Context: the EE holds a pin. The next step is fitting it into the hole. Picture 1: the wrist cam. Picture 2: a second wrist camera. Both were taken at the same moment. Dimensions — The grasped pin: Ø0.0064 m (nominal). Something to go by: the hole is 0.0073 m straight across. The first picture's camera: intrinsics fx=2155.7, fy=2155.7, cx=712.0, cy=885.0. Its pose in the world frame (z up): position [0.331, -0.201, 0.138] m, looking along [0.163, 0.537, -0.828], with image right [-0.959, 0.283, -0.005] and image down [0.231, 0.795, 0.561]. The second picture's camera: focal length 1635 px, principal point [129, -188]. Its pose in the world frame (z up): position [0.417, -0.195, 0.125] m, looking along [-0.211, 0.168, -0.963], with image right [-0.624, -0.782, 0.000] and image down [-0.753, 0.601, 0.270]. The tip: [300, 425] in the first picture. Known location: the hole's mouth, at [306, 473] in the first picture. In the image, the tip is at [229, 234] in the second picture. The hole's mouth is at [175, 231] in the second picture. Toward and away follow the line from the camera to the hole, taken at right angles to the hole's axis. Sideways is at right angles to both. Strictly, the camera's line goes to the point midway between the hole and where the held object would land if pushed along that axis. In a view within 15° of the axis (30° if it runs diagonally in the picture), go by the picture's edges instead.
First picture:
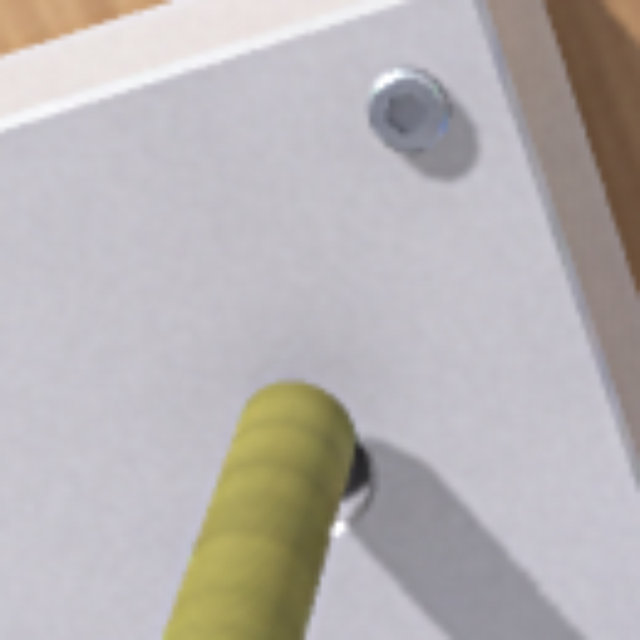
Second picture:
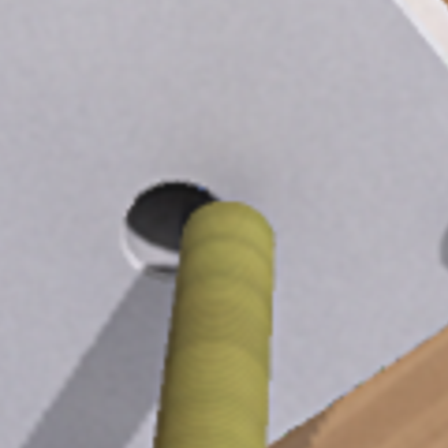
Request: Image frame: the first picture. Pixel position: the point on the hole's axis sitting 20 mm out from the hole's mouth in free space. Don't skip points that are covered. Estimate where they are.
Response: [241, 634]
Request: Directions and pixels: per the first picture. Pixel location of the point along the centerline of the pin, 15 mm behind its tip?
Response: [255, 571]
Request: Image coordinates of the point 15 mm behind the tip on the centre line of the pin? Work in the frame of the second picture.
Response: [216, 371]
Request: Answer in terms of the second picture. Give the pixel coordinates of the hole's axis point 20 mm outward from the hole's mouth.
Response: [184, 406]
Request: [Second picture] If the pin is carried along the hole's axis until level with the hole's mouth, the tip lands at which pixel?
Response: [227, 218]
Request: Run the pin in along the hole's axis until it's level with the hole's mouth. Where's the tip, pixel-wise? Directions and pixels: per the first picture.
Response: [306, 411]
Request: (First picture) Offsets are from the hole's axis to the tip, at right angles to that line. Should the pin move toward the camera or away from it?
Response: away
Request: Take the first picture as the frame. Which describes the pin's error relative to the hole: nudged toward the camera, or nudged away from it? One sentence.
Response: It's nudged toward the camera.
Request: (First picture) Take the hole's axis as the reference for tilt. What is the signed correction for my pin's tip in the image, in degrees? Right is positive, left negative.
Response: 3°
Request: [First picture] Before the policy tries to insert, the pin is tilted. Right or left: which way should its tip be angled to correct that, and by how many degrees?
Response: Right, 3 degrees
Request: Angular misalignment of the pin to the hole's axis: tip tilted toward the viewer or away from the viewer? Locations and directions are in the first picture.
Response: toward
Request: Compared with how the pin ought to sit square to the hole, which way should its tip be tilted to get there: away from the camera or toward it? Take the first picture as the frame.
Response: Away from the camera
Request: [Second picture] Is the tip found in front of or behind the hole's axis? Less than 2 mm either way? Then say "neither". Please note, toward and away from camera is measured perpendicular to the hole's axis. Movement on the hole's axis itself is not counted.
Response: neither
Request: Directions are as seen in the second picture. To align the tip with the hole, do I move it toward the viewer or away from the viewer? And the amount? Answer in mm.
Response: 0.7 mm away
